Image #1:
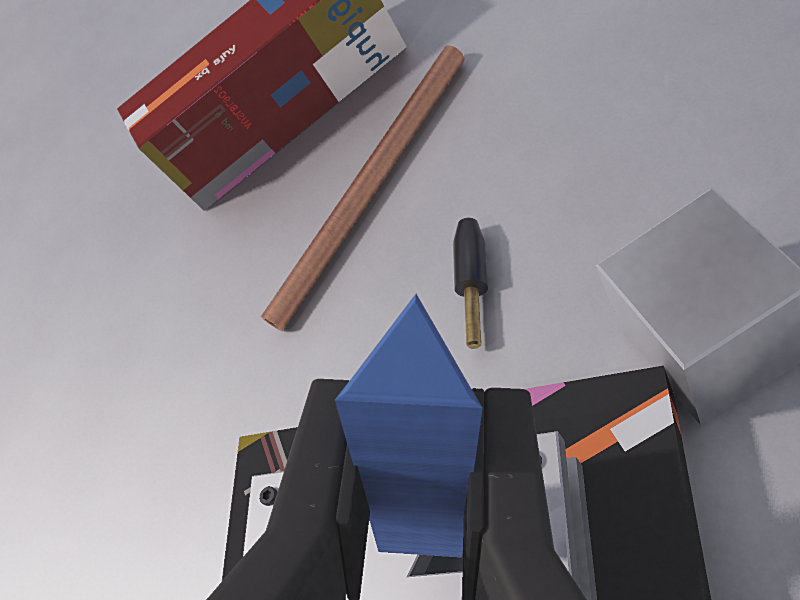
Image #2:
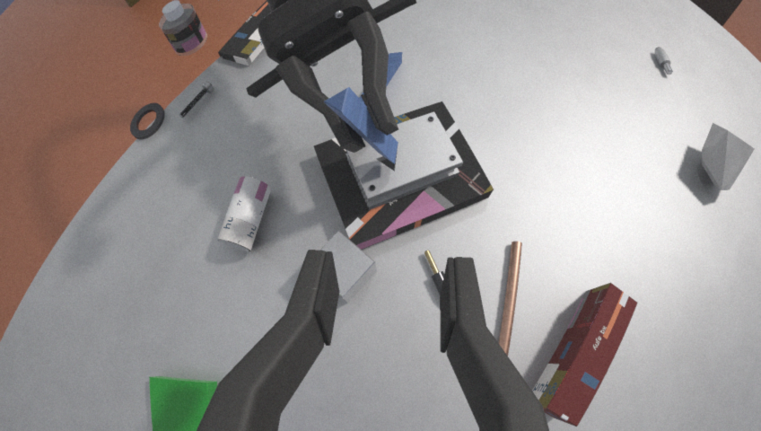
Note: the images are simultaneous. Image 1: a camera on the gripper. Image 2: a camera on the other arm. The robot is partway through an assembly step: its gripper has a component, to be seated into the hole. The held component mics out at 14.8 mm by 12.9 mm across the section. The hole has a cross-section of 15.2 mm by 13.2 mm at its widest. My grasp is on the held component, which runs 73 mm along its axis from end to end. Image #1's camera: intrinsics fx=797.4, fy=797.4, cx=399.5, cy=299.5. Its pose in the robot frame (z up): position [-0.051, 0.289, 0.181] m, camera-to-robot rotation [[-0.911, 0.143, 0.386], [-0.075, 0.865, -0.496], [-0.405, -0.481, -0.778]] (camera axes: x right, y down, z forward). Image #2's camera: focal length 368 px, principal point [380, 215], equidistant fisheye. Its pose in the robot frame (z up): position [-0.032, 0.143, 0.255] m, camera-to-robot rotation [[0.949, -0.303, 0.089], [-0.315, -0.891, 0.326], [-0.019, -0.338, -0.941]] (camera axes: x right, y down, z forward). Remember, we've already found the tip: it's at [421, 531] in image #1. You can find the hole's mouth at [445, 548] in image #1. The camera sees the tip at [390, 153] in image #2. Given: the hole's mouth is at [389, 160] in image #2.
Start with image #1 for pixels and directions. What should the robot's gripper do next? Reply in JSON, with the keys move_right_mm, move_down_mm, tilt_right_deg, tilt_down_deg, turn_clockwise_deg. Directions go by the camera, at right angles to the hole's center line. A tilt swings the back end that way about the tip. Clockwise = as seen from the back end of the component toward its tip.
{"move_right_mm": 0.8, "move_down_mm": 0.8, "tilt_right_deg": -22, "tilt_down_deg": -2, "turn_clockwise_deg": -4}
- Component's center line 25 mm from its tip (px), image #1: [418, 492]
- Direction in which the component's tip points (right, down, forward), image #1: [0.04, 0.49, 0.87]
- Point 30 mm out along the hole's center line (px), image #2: [389, 136]
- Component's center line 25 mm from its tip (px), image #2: [375, 138]
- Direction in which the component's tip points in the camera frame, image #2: [0.37, 0.21, 0.90]
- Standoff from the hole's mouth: 10 mm
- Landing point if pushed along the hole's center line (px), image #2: [390, 160]
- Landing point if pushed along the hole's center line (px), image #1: [441, 544]
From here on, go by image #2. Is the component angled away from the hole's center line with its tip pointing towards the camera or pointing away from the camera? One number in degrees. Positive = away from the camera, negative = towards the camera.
7
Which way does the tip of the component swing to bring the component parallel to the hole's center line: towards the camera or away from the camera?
Towards
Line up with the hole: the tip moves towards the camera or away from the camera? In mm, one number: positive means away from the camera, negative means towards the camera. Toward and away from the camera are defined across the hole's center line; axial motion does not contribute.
0
